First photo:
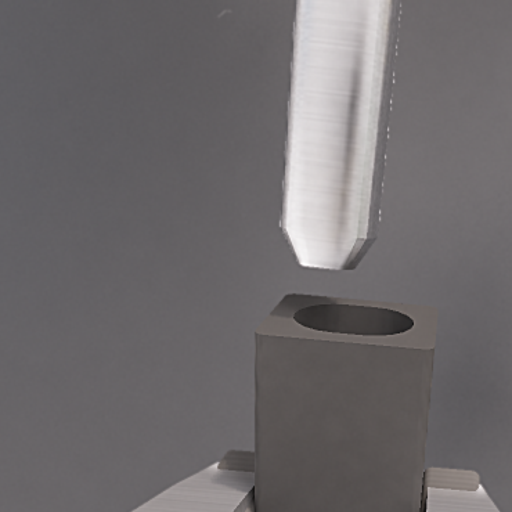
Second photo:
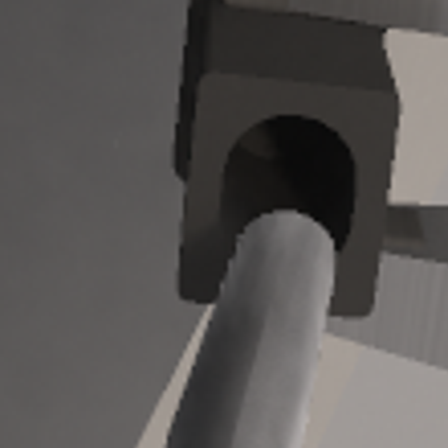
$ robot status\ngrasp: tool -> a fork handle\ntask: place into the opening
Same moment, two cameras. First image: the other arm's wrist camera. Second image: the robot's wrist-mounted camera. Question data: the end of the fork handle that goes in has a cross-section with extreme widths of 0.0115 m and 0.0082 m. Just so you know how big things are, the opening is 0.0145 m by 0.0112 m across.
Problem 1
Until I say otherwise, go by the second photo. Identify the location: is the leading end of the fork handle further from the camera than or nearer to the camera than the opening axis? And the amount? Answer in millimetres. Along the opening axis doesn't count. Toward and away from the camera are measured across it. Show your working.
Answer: The second photo: leading end at (284, 265), opening at (288, 198)
The first photo: leading end at (326, 265), opening at (354, 318)
Let g be the gap along the axis, d the offset away from the second photo's camera, and s the offset to the right in the second photo
s ≈ -0.6 mm
In the second photo it looks 5.4 mm out along the axis: 0.31 g + 0.95 d + 0.01 s = 5.4
In the first photo it looks 6.2 mm out along the axis: 0.95 g - 0.02 d - 0.31 s = 6.2
Solving: g = 6.4 mm, d = 3.6 mm
Answer: further, 3.6 mm
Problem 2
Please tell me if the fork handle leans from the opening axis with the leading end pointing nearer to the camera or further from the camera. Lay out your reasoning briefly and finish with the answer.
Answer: Leading end at (284, 265)
30 mm back along its center line: (247, 399)
If it were straight, that would be at (293, 417)
The difference has a component of 19.9 px nearer to the camera
At about 13.75 px/mm, that's 19.9 / 13.75 = 1.4 mm
Its back end leans asin(1.4 / 30) = 3° that way, so its leading end points further from the camera
Answer: further
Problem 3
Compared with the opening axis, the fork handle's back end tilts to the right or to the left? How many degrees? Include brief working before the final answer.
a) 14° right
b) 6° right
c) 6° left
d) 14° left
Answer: Leading end at (284, 265)
30 mm back along its center line: (247, 399)
If it were straight, that would be at (293, 417)
The difference has a component of 44.6 px to the left
At about 14.91 px/mm, that's 44.6 / 14.91 = 3.0 mm
Its back end leans asin(3.0 / 30) = 6° that way, so its leading end points to the right
Answer: c
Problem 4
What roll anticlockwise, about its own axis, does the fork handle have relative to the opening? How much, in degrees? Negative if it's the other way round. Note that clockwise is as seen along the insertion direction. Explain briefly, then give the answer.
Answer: Across its leading end, its midline runs from (255, 258) to (314, 272)
Matched to the opening, that would run from (254, 261) to (314, 269)
So it's rolled about 5° clockwise
Answer: -5
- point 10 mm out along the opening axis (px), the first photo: (358, 237)
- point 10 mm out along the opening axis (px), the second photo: (290, 237)
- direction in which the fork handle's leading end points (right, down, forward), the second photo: [0.00, -0.27, 0.96]
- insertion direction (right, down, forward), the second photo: [-0.11, -0.31, 0.94]
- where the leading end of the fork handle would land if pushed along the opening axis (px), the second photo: (283, 239)
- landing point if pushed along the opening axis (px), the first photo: (324, 316)
